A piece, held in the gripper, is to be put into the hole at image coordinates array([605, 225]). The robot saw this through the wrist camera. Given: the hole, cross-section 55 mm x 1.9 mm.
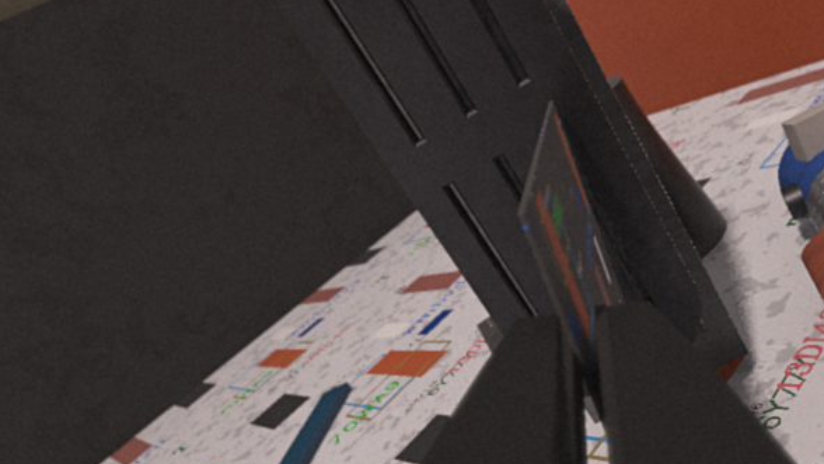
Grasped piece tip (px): (589, 209)
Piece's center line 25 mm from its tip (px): (590, 244)
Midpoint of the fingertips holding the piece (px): (588, 346)
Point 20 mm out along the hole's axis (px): (609, 256)
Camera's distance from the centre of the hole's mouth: 18.4 cm
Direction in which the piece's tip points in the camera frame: [0.00, -0.42, 0.91]
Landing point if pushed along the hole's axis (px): (589, 204)

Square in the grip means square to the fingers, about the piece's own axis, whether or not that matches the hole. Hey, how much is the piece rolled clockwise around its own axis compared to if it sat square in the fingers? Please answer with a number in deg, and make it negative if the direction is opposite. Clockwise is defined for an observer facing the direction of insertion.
-11.3

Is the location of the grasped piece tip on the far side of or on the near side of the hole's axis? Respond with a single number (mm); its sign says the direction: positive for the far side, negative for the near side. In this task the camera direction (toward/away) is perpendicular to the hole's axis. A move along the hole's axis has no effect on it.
-6

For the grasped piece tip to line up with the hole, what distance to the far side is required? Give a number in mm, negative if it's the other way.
6

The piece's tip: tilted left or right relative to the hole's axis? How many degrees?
0.9° right

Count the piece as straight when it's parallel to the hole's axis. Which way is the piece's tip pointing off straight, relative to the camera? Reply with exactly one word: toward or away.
away

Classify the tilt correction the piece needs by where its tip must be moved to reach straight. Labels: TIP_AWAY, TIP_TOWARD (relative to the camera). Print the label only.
TIP_TOWARD

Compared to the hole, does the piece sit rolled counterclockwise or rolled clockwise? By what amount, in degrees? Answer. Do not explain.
9.6° clockwise

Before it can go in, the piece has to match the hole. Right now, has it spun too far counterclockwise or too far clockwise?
clockwise
